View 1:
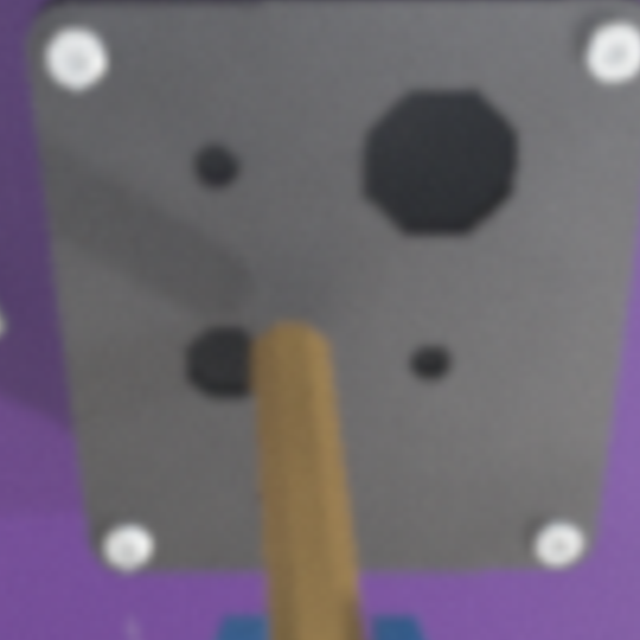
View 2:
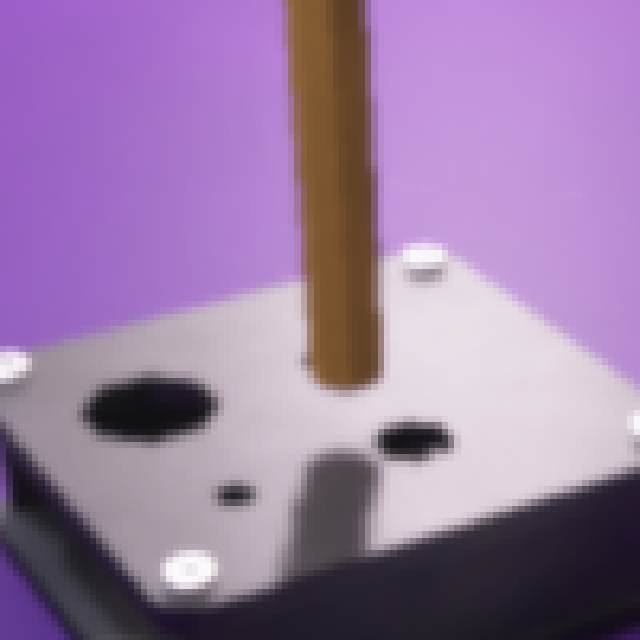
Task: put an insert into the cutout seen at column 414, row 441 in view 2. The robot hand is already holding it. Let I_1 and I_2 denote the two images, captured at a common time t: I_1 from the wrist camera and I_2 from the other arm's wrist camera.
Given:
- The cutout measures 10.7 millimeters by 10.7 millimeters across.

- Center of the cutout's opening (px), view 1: (226, 365)
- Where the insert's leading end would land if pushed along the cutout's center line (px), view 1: (290, 328)
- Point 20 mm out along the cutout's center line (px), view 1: (219, 451)
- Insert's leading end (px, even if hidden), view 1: (290, 355)
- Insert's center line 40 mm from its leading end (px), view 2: (329, 71)

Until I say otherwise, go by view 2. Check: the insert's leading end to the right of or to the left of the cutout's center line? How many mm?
Left, 9 mm
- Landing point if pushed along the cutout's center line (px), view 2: (349, 424)
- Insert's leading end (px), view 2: (347, 379)

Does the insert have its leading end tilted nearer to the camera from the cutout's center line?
Yes

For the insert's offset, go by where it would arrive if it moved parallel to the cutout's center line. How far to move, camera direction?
5 mm toward the camera.

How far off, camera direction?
5 mm too far from the camera.
